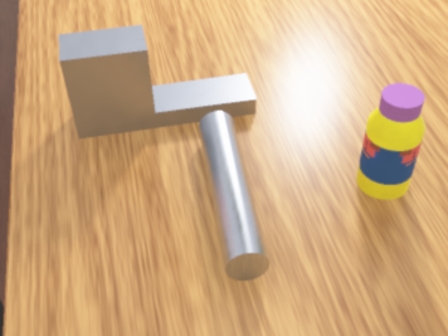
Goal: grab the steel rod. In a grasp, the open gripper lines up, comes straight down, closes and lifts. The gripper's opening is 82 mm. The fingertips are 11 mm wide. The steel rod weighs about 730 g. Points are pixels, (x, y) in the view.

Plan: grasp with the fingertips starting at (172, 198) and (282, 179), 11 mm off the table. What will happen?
It's held firmly, and lifts cleanly.
